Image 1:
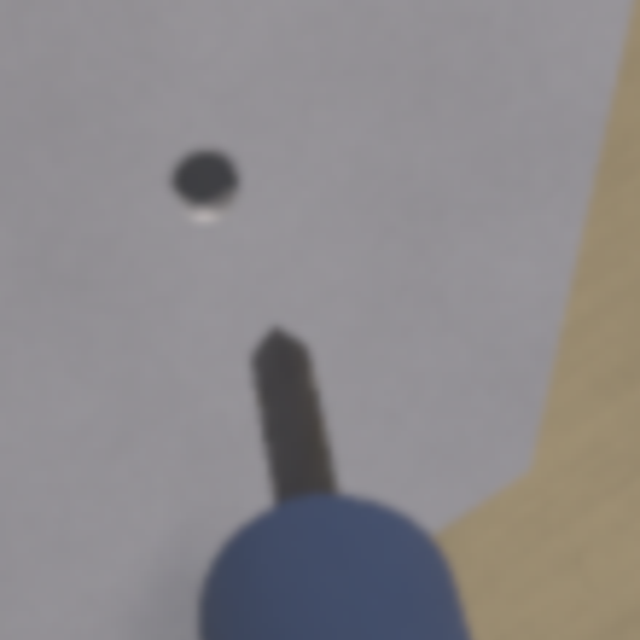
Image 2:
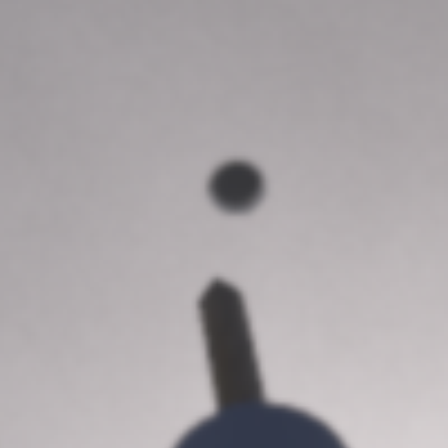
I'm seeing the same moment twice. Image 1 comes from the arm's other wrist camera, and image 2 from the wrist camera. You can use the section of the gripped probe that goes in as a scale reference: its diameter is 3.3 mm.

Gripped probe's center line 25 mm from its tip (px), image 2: (244, 422)
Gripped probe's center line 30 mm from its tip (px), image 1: (318, 563)
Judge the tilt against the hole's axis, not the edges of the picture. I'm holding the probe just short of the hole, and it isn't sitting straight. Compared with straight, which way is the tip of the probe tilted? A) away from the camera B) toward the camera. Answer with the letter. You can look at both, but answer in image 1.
A
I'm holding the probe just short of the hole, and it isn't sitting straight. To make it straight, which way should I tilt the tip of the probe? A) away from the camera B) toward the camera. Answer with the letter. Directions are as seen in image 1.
B
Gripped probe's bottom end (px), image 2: (216, 279)
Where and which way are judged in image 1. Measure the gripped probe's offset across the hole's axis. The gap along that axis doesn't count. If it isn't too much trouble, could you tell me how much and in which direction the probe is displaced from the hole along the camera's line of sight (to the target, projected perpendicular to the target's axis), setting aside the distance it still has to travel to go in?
1 mm away from the camera
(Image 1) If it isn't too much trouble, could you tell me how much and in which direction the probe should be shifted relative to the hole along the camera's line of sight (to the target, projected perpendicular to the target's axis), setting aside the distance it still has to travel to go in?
1 mm toward the camera
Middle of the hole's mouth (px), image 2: (236, 187)
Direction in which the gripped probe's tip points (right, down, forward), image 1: [0.01, -0.37, 0.93]
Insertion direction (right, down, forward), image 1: [-0.03, -0.38, 0.92]
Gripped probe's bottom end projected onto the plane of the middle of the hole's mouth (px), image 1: (236, 197)
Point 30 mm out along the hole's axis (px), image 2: (250, 324)
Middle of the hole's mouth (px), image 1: (205, 184)
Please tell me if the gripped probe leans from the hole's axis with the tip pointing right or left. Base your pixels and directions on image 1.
Right
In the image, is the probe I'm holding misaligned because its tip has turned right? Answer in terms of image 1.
Yes
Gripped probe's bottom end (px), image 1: (275, 329)
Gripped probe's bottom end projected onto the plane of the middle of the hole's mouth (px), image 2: (210, 184)
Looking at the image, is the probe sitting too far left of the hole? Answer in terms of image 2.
Yes
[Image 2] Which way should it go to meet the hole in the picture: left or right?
Right
